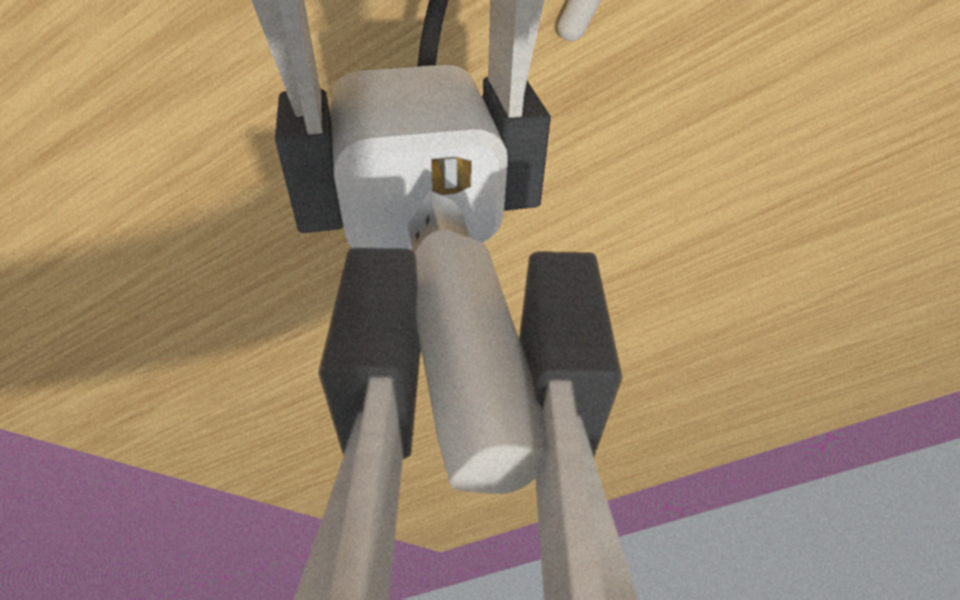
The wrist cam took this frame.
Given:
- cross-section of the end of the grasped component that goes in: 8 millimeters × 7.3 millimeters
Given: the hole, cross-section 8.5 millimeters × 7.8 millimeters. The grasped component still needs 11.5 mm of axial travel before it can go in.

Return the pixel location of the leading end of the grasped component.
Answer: (436, 214)

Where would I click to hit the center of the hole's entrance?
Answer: (451, 176)

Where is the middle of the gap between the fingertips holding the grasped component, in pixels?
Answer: (471, 299)

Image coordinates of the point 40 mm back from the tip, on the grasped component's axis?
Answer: (485, 403)

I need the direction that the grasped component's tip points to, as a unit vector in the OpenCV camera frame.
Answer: [-0.20, -0.70, 0.68]

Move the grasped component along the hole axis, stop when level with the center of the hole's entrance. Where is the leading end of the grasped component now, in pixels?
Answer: (426, 177)

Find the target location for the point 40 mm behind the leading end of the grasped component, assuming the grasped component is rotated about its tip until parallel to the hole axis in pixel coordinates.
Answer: (485, 403)

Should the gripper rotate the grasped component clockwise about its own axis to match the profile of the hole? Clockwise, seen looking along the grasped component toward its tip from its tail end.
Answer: no

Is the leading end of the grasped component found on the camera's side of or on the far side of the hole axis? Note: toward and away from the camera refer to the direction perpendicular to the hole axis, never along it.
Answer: camera's side

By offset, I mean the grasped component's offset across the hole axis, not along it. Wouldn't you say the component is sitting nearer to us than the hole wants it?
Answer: Yes

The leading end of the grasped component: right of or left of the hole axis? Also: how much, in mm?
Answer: left, 5 mm

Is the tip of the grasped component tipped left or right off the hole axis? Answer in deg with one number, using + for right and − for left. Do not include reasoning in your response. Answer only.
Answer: 0

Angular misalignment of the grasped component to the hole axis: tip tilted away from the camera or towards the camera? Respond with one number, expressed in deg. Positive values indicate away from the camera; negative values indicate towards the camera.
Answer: 0
